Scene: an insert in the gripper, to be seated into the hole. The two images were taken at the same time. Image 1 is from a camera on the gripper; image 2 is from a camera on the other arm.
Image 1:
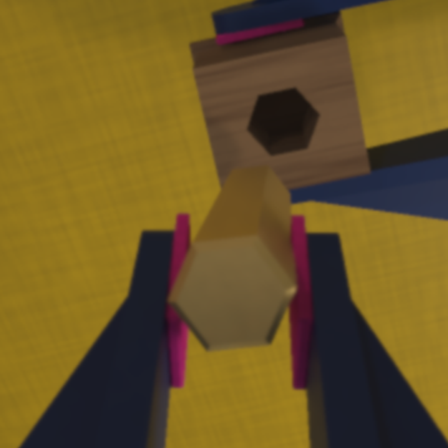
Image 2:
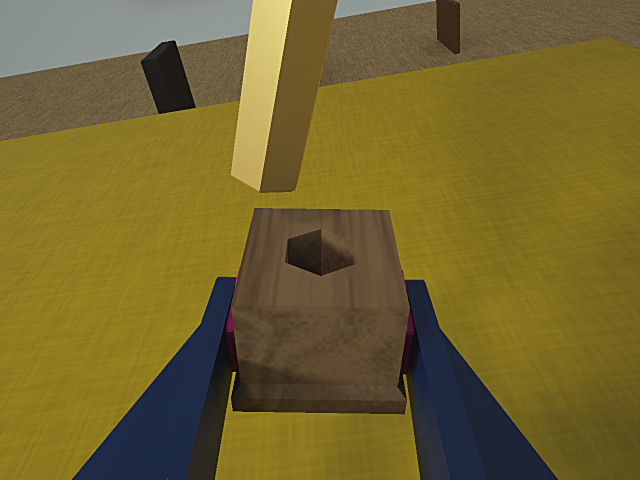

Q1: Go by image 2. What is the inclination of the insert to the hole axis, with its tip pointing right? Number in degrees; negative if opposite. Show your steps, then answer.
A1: Tip at [265, 178]
20 mm back along its center line: [287, 57]
If it were straight, that would be at [258, 53]
The difference has a component of 28.5 px right
At about 6.96 px/mm, that's 28.5 / 6.96 = 4.1 mm
Its back end leans asin(4.1 / 20) = 12° that way, so its tip points left
Final answer: -12
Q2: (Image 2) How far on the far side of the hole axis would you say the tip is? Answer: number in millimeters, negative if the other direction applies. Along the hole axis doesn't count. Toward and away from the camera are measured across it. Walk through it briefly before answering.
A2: Image 2: tip at [265, 178], hole at [321, 250]
Image 1: tip at [254, 197], hole at [283, 122]
Let g be the gap along the axis, d the offset away from image 2's camera, and s the offset to the right in image 2
s ≈ -8.9 mm
In image 2 it looks 11.9 mm out along the axis: 0.81 g + 0.58 d + 0.04 s = 11.9
In image 1 it looks -7.1 mm across the axis (right is positive): -1.0 d - 0.09 s = -7.1
Solving: g = 9.5 mm, d = 7.9 mm
Final answer: 7.9
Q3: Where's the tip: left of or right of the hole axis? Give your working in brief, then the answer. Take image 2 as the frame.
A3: Tip at [265, 178], hole at [321, 250]
Gap along the axis ≈ 9.4 mm
Pushed straight in, it lands at [268, 226]
Its miss has a component of 51.9 px left
Scale that way ≈ 5.83 px/mm
Offset = 51.9 / 5.83 = 8.9 mm
Final answer: left
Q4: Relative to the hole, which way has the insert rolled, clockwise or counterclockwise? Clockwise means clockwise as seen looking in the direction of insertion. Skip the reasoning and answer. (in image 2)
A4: clockwise
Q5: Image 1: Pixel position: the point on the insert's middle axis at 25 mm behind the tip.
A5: [248, 223]
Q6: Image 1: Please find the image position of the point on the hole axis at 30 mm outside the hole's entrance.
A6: [292, 175]
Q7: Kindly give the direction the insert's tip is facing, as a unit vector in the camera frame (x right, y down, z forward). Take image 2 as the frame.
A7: [-0.22, 0.81, 0.55]
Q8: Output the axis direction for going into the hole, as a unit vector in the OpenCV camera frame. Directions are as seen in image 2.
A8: [-0.01, 0.83, 0.56]
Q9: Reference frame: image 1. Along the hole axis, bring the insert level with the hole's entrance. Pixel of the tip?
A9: [253, 179]
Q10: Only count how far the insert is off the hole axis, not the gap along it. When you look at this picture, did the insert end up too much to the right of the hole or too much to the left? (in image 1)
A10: left
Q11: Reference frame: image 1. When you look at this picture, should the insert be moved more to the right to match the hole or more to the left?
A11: right
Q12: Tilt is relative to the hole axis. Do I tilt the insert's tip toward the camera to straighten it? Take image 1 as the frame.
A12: Yes.
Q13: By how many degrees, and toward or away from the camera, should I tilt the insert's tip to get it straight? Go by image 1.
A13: 12 degrees, toward the camera.
